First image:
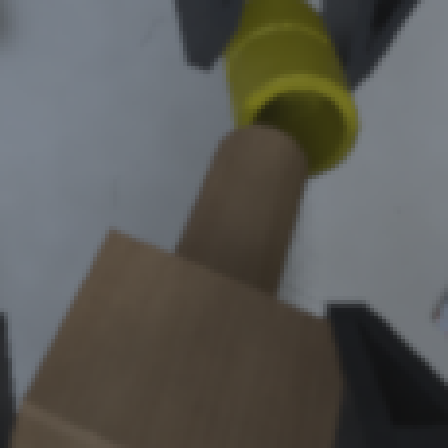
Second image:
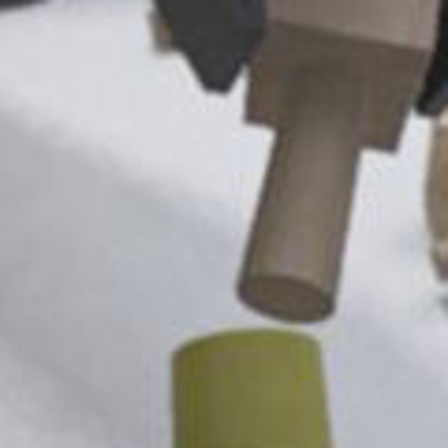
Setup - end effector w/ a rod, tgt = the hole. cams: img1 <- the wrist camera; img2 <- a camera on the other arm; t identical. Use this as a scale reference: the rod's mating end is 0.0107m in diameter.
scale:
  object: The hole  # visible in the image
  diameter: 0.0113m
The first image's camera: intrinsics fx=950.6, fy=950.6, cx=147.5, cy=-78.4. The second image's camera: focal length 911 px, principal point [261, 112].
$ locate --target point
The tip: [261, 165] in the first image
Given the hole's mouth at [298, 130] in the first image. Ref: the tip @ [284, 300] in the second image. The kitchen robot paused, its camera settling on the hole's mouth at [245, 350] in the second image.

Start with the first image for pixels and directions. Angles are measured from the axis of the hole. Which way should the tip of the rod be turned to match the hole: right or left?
Left
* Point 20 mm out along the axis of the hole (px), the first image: [328, 245]
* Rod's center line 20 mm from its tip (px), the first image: [219, 291]
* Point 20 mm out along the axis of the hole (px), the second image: [231, 167]
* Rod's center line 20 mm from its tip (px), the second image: [317, 145]
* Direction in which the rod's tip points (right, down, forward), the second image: [-0.20, 0.77, -0.61]
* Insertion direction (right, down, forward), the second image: [0.08, 0.85, -0.52]
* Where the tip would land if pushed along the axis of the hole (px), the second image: [290, 353]
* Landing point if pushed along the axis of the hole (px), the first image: [255, 137]
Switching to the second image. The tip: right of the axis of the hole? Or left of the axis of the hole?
Right
